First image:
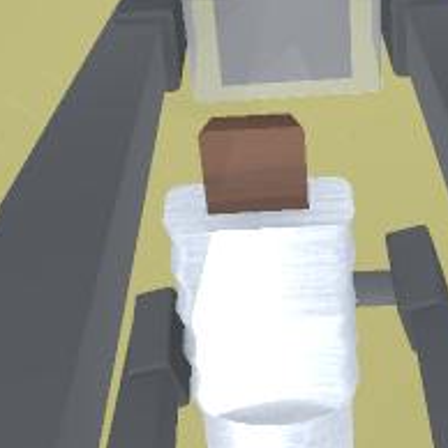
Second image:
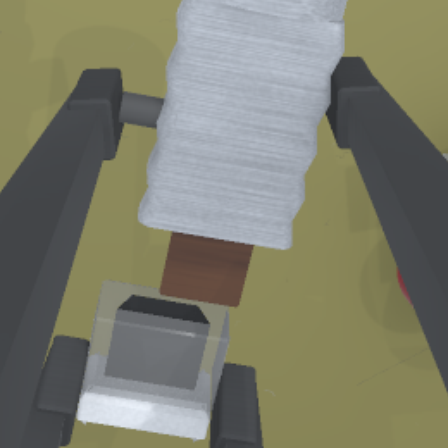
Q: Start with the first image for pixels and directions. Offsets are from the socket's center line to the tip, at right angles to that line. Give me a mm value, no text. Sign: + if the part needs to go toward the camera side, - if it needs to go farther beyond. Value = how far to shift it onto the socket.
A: -2.8

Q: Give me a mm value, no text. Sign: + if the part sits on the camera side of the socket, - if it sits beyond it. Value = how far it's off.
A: 2.8

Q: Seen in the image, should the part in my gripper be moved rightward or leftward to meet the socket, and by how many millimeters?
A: Rightward, 5.2 mm

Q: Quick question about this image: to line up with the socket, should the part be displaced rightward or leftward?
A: It should be displaced rightward.

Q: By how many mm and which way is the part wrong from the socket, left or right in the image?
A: 5.2 mm left
